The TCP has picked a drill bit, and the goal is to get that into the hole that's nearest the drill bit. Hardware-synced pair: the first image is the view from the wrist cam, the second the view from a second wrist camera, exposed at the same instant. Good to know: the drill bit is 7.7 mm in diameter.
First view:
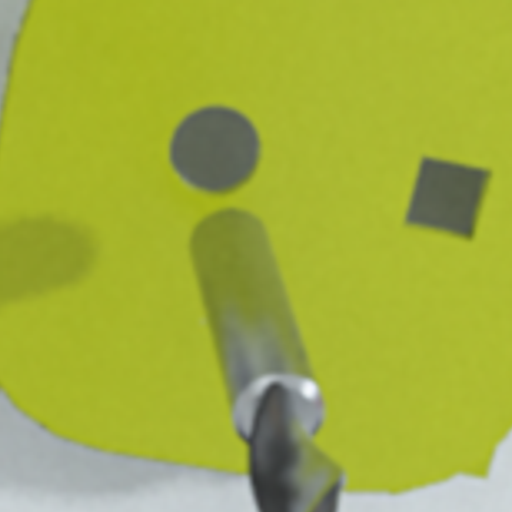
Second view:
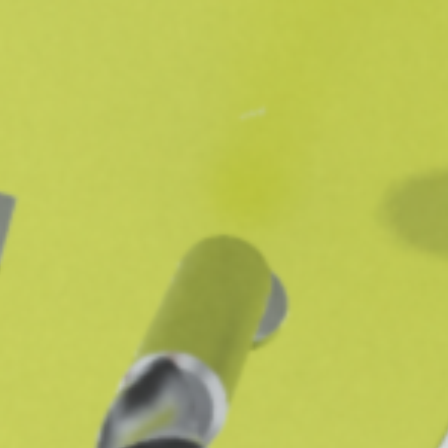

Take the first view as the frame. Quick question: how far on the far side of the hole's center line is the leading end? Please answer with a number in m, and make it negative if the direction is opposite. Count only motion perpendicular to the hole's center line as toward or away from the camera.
0.0059

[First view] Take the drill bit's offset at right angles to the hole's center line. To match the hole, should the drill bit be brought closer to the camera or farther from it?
Closer

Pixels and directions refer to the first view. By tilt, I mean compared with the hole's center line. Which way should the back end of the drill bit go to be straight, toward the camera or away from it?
Toward the camera, by 8°.

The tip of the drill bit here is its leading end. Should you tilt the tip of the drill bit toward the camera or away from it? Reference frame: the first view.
away
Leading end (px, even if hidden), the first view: (228, 241)
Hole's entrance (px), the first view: (215, 151)
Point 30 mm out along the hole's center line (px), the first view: (254, 258)
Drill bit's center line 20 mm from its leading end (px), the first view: (259, 348)
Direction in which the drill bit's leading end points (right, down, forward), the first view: [-0.17, -0.59, 0.79]
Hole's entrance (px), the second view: (235, 304)
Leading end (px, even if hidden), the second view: (225, 279)
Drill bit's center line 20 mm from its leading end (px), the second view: (192, 356)
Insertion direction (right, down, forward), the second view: [0.15, -0.49, 0.86]
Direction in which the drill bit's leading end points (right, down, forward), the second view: [0.17, -0.37, 0.91]
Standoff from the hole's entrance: 0.0084 m
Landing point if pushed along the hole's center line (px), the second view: (235, 237)
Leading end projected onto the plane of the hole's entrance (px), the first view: (218, 213)
